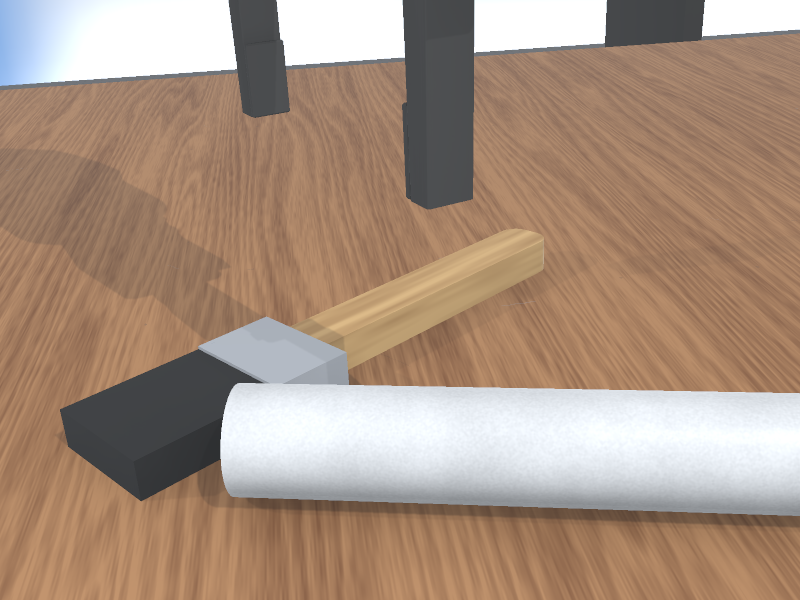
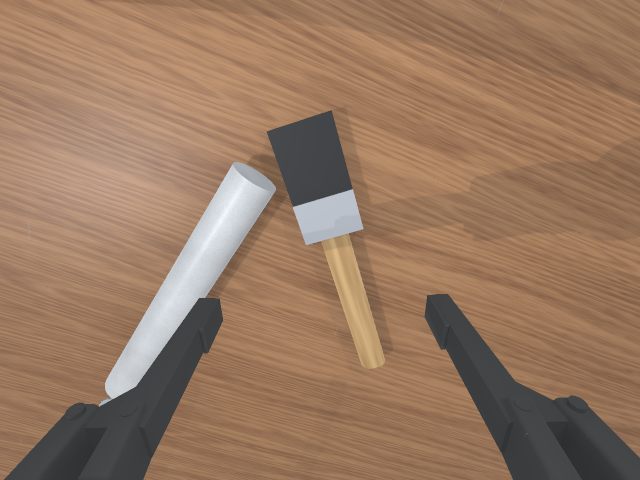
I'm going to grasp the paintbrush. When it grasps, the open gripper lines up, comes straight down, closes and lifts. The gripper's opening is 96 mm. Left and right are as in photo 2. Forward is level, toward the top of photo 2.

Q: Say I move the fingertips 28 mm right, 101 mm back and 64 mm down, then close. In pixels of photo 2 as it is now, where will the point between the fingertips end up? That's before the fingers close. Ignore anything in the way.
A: (358, 368)

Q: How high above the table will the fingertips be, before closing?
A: 6 mm

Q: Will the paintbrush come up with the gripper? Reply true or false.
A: false
